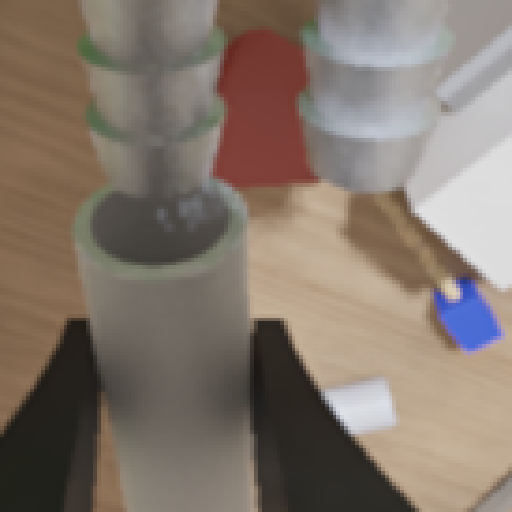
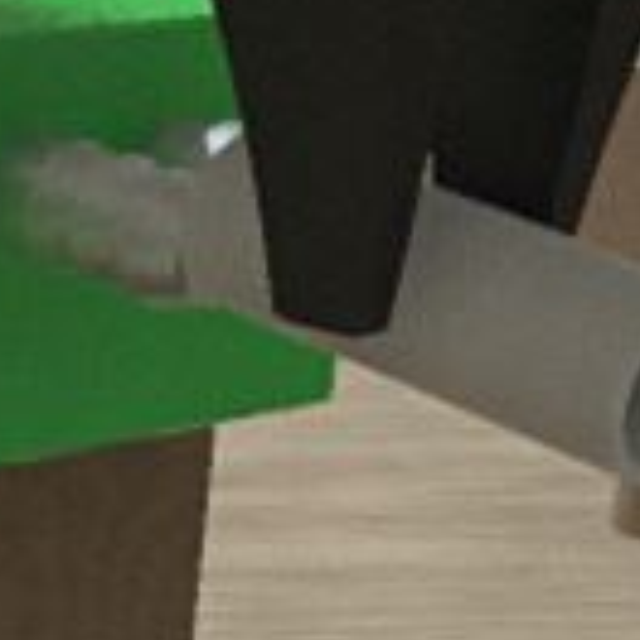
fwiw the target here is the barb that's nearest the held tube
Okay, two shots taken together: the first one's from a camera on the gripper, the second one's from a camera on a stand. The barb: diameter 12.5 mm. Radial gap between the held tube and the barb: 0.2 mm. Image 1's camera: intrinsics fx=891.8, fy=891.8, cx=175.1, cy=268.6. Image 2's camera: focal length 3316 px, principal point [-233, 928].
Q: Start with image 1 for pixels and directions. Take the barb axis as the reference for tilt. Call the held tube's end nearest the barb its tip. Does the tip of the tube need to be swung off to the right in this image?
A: Yes.
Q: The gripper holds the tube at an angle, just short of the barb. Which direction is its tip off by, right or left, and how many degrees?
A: Left, 2 degrees
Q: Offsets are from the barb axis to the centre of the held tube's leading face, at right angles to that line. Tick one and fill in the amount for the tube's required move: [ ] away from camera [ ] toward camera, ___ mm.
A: Away from camera, 4 mm
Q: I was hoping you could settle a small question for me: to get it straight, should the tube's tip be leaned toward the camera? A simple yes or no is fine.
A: No
